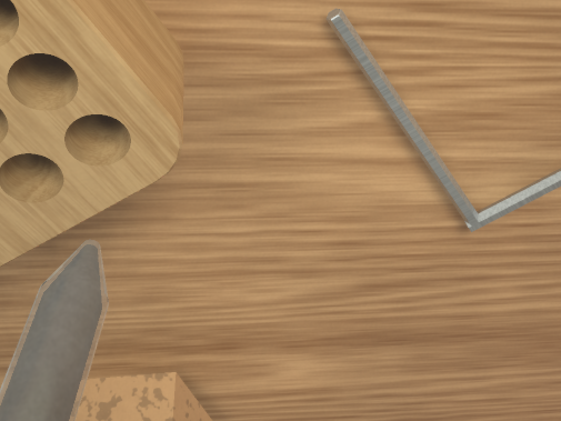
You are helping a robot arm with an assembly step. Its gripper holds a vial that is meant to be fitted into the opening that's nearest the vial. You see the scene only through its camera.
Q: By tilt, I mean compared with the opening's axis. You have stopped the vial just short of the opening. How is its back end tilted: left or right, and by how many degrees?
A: Left, 8°
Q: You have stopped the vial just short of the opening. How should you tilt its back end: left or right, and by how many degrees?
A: Right, 8°
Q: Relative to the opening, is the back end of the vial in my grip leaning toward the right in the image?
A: No
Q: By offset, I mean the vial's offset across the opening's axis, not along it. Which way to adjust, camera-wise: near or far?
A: Near.
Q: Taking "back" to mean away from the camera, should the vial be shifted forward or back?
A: forward
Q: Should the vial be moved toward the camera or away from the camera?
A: toward the camera
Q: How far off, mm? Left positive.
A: -2.2 mm
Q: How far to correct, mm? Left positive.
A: 2.2 mm
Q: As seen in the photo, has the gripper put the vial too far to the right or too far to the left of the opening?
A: It has put it too far to the right.
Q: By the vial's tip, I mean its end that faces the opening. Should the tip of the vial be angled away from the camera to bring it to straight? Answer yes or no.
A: yes
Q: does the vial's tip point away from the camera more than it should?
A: no
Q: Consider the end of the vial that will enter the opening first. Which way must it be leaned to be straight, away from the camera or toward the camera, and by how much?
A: Away from the camera, 10°
